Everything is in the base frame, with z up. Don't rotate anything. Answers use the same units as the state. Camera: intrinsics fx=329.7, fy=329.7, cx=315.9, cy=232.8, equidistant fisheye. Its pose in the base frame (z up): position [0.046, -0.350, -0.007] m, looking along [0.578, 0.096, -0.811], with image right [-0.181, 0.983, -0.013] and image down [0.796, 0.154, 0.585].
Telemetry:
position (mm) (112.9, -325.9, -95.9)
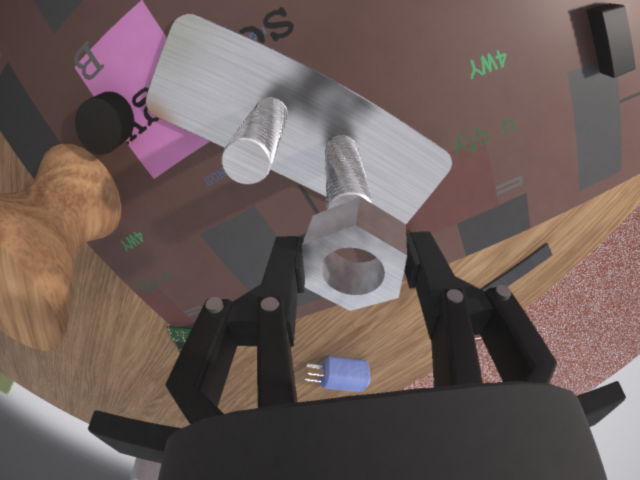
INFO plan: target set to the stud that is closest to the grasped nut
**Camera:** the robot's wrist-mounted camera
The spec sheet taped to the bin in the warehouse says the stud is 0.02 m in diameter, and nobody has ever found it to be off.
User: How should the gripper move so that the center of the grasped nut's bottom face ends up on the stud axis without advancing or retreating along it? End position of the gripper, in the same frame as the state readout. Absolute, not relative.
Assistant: (113.3, -326.9, -95.9)
